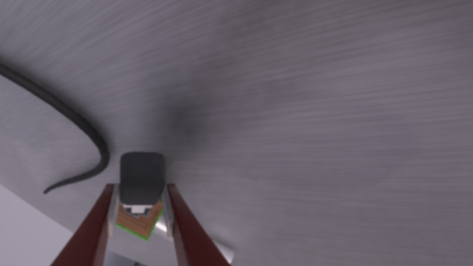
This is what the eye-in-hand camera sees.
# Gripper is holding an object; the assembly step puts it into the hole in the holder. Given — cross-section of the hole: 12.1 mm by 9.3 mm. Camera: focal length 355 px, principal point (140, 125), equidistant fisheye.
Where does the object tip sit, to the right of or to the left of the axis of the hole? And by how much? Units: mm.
0.0 mm
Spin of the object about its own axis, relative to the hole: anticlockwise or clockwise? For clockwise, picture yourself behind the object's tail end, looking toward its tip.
anticlockwise
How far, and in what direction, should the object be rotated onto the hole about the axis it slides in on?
28 degrees clockwise
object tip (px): (137, 200)
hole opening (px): (137, 202)
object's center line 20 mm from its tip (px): (140, 186)
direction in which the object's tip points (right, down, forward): [-0.05, 0.45, 0.89]
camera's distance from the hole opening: 15.5 cm
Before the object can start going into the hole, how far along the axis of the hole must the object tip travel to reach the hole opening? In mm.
Can't tell exactly from nearly end-on: roughly 0 to 7 mm. A look from the side would help.
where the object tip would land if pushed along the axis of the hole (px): (137, 202)
